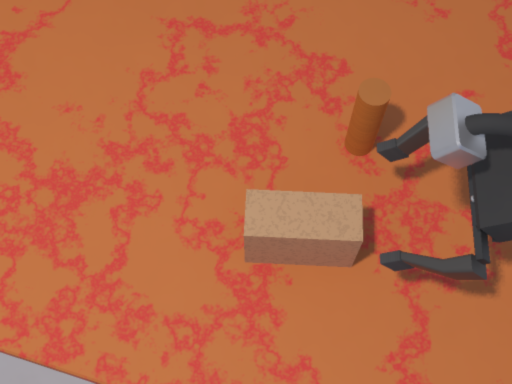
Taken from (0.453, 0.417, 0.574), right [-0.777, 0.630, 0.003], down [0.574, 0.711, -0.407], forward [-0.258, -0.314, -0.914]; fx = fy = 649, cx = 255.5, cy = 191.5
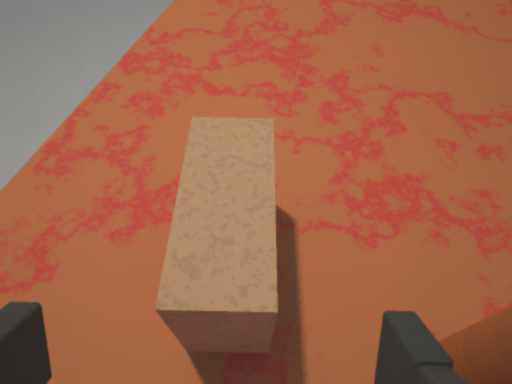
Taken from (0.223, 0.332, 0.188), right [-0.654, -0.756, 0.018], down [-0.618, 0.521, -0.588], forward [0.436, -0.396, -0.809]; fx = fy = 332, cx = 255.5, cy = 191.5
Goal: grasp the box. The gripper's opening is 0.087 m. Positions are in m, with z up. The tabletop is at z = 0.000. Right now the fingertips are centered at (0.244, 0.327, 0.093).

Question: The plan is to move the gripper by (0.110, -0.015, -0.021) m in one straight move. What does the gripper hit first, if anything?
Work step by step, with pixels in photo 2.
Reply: Path of the gripper's tip: (213, 344) to (103, 144)
Height above the table: 0.093 m to 0.072 m
After 0.070 m, a finger hits the box at (244, 226).
Answer: The box

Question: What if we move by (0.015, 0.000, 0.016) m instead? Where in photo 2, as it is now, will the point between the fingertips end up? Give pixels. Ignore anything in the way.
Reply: (171, 282)

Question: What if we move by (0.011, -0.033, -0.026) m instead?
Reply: (271, 277)

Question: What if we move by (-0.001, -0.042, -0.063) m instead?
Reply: (299, 313)

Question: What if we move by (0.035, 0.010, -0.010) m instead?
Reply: (125, 284)

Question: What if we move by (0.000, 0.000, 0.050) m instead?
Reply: (182, 268)

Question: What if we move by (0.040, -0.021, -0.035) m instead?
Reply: (204, 249)
